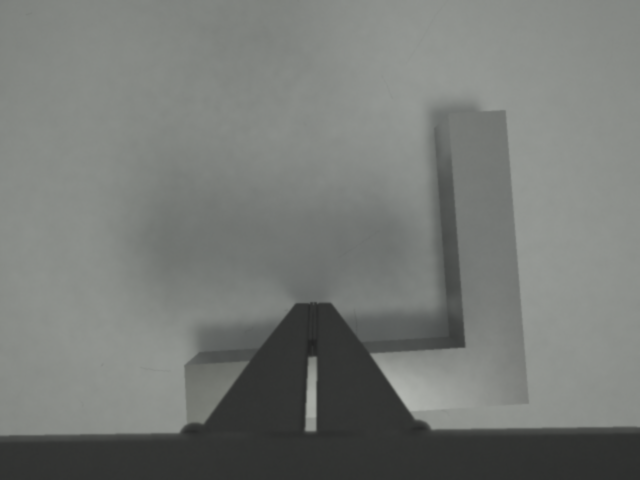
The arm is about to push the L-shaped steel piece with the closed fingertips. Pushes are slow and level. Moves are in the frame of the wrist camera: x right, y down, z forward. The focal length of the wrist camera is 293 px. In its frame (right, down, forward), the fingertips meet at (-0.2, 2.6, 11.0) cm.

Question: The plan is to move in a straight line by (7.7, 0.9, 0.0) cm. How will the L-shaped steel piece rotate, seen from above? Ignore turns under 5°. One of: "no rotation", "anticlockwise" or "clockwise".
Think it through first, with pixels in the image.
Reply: The push goes from (313, 309) to (519, 332).
In the image, it goes mostly right.
The center of mass is at (404, 315).
The push's line passes through the center of mass.
Pushing right, through the center of mass, slides it with almost no turn.
Answer: no rotation

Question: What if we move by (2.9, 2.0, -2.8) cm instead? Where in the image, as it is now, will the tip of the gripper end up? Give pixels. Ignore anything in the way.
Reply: (414, 405)

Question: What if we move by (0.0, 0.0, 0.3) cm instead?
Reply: (313, 307)
